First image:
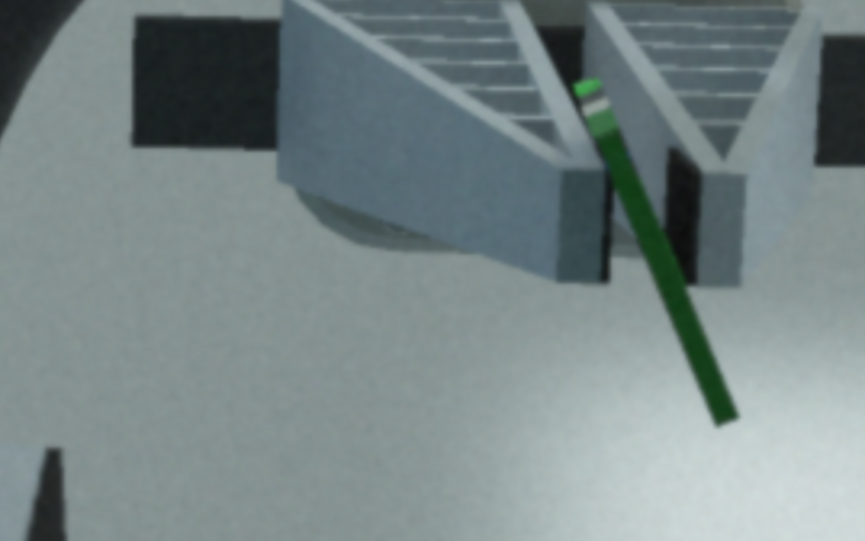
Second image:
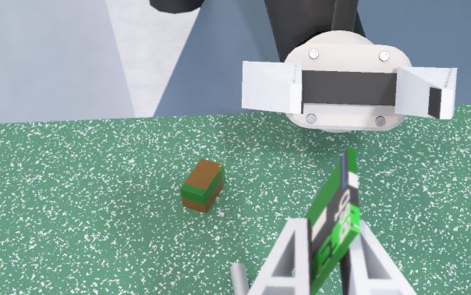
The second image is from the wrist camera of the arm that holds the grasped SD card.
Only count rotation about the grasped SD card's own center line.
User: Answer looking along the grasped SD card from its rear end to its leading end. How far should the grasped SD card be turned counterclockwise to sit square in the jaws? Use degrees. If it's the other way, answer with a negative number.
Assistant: 25
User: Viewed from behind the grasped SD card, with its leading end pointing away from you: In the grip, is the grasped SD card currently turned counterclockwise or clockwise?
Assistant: Clockwise
